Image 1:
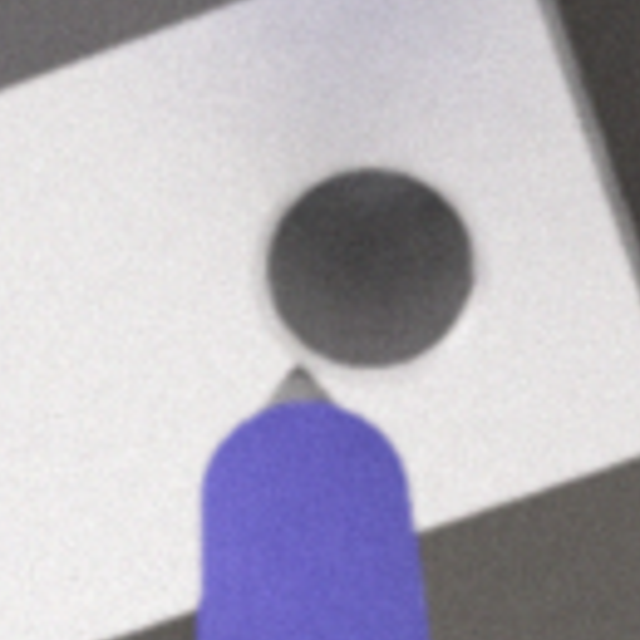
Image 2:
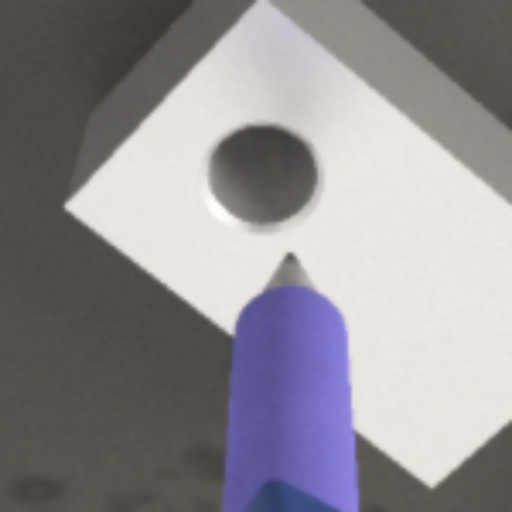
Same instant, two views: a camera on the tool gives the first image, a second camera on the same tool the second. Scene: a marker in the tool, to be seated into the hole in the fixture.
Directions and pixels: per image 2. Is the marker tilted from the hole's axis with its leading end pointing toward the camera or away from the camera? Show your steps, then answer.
If it were straight, the marker would be seen about 29° from end-on
It's seen about 26° from end-on
Its back end leans 29 - 26 = 3° toward the camera, so its leading end points away from the camera
Answer: Away
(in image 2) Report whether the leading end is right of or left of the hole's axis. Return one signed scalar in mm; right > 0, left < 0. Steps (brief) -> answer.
Leading end at (290, 257), hole at (262, 179)
Gap along the axis ≈ 14.4 mm
Pushed straight in, it lands at (291, 202)
Its miss has a component of 30.3 px right
Scale that way ≈ 7.91 px/mm
Offset = 30.3 / 7.91 = 3.8 mm
Answer: 3.8
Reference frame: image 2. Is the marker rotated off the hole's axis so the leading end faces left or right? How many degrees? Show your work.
Leading end at (290, 257)
30 mm back along its center line: (290, 383)
If it were straight, that would be at (287, 395)
The difference has a component of 3.0 px right
At about 9.64 px/mm, that's 3.0 / 9.64 = 0.3 mm
Its back end leans asin(0.3 / 30) = 1° that way, so its leading end points left
Answer: 1° left
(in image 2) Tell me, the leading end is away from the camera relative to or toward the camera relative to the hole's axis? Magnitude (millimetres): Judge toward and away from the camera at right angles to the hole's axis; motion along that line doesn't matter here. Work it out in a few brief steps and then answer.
Image 2: leading end at (290, 257), hole at (262, 179)
Image 1: leading end at (297, 374), hole at (370, 274)
Let g be the gap along the axis, d the offset away from image 2's camera, and s the offset to the right in image 2
s ≈ 3.8 mm
In image 2 it looks 9.1 mm out along the axis: 0.44 g + 0.9 d - 0.02 s = 9.1
In image 1 it looks 6.1 mm out along the axis: 0.31 g - 0.49 d + 0.81 s = 6.1
Solving: g = 14.6 mm, d = 3.1 mm
Answer: 3.1 mm away
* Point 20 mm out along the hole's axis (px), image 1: (371, 378)
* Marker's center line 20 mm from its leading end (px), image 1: (305, 502)
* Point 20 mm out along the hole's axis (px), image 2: (257, 254)
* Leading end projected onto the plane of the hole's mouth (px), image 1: (300, 299)
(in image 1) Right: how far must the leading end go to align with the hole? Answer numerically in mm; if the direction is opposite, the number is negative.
4.6
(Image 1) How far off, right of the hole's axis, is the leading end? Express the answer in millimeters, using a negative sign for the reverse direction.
-4.6
